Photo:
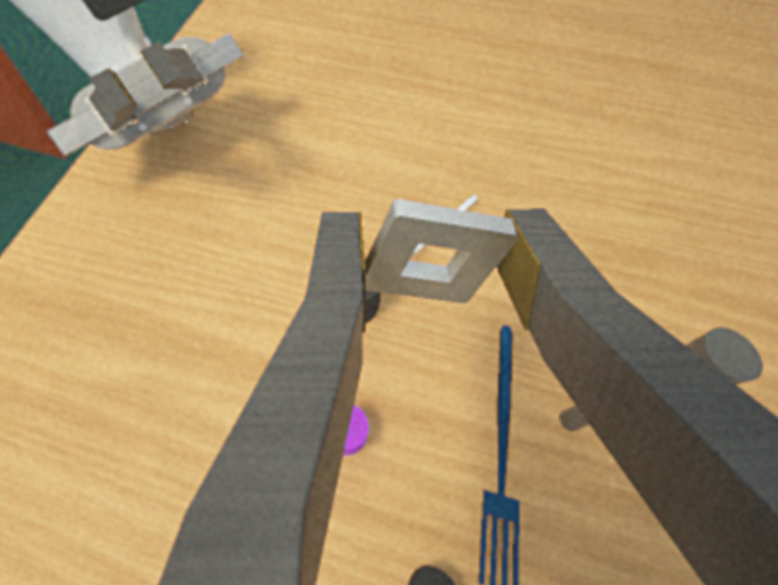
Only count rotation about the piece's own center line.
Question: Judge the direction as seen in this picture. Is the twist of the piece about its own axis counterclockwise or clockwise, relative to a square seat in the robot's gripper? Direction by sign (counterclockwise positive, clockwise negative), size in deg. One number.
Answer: -15
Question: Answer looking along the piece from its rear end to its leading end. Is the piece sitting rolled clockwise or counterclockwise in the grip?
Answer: clockwise
